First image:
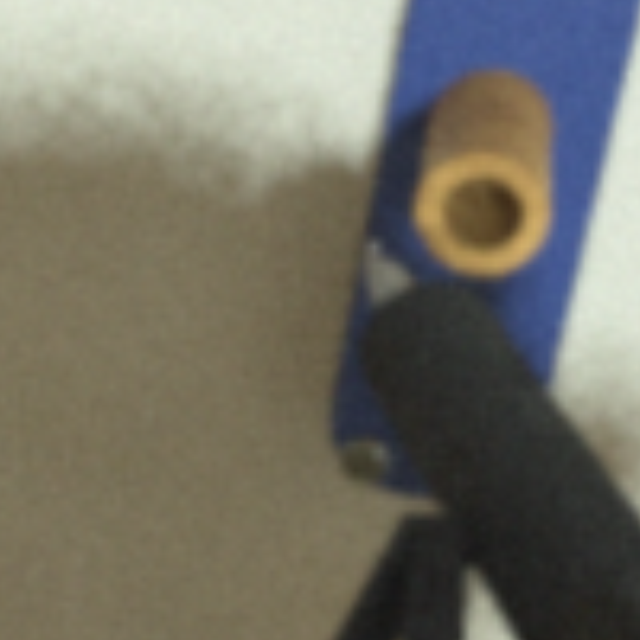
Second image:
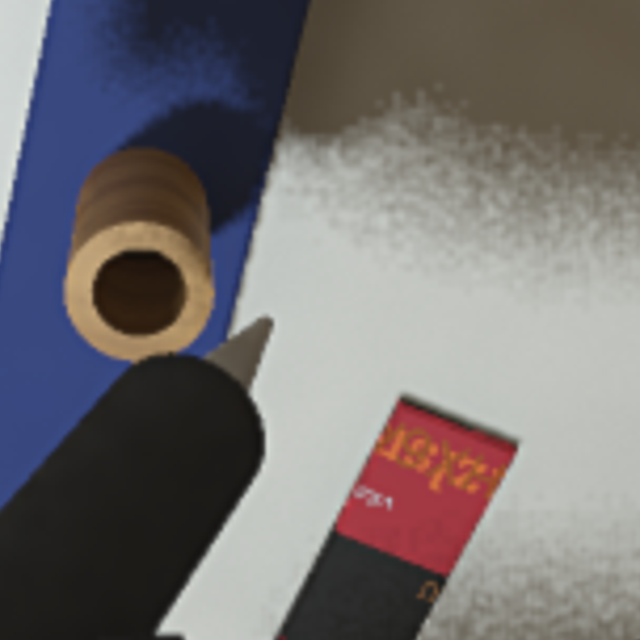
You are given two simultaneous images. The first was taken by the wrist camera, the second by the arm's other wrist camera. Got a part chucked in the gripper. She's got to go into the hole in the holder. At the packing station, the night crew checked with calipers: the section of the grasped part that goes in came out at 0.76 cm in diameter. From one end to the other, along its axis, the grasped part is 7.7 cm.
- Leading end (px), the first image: (368, 253)
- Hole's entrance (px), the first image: (483, 214)
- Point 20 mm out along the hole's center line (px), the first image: (474, 299)
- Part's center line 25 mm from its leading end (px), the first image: (434, 355)
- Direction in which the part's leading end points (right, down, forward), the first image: [-0.36, -0.36, 0.86]
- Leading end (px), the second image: (265, 323)
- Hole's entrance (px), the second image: (139, 292)
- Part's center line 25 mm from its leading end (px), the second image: (174, 443)
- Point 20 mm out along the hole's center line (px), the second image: (136, 376)
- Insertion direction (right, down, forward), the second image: [0.02, -0.27, 0.96]
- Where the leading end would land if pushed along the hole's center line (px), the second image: (260, 289)
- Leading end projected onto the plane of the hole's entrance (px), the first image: (376, 217)
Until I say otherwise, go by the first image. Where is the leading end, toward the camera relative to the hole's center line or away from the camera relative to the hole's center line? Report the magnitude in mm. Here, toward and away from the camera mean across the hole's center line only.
2 mm away
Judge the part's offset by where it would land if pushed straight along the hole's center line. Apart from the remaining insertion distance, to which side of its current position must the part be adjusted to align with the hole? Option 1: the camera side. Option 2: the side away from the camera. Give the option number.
1
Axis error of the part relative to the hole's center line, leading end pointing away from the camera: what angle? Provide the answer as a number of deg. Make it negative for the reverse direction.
5
